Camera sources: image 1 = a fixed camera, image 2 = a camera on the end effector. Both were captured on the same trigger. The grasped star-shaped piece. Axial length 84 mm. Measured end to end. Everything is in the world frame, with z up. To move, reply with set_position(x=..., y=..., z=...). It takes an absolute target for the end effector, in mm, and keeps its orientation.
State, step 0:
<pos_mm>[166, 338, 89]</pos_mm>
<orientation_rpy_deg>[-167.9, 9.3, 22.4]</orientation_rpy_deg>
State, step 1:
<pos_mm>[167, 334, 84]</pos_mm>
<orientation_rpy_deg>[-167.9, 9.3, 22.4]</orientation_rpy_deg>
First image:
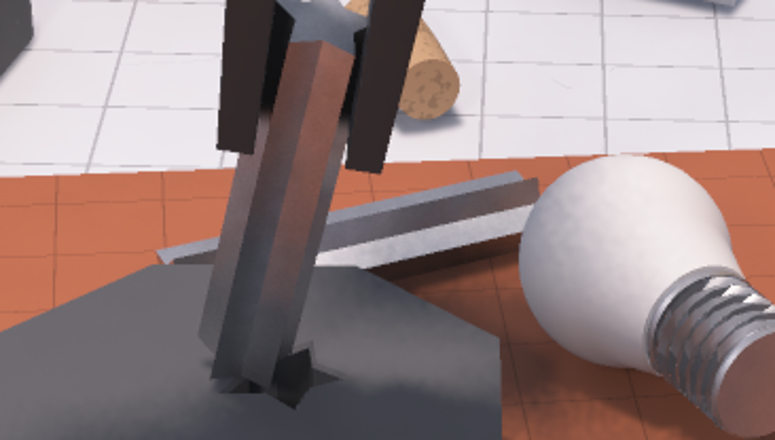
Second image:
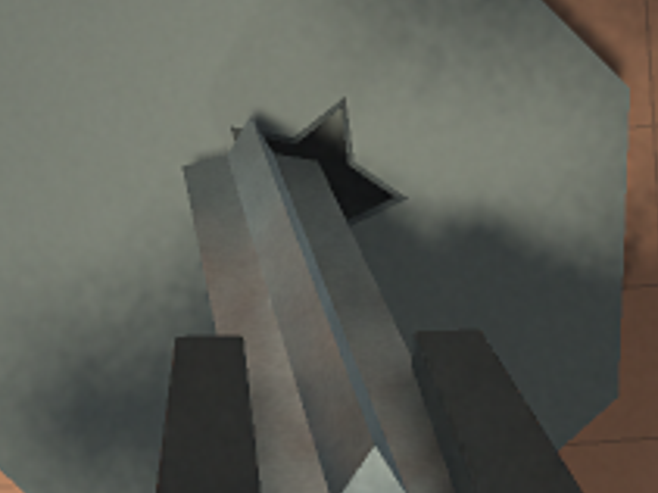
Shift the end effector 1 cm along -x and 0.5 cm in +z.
set_position(x=157, y=334, z=89)
